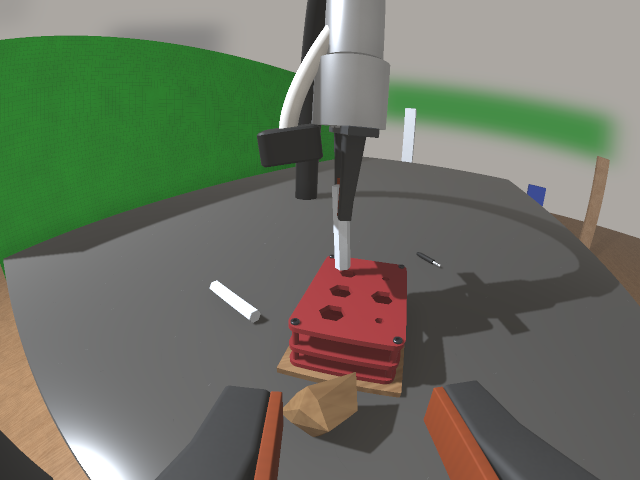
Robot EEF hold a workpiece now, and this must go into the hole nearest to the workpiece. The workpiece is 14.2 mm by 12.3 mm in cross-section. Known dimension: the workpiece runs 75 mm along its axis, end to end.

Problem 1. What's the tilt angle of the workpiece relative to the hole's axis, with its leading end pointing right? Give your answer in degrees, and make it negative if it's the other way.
5.2

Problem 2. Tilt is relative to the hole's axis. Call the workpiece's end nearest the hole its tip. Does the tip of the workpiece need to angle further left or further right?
Further left

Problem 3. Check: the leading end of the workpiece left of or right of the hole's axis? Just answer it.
left

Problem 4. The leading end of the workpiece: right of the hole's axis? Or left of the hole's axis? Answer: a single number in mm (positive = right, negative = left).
-5.4

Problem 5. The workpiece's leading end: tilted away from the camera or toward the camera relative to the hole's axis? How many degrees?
1.1° toward

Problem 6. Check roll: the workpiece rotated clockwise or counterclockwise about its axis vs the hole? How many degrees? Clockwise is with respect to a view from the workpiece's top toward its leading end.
Hard to tell from this view: probably between 7.0° counterclockwise and 37.0° counterclockwise. I'd look again from closer, or from another side.
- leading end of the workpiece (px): (342, 267)
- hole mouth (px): (348, 273)
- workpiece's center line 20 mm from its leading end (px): (342, 247)
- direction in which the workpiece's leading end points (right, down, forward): [0.05, 0.94, 0.35]
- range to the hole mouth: 26.1 cm
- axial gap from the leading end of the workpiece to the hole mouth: 5.3 mm
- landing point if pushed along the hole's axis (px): (342, 272)
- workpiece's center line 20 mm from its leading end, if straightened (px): (344, 247)
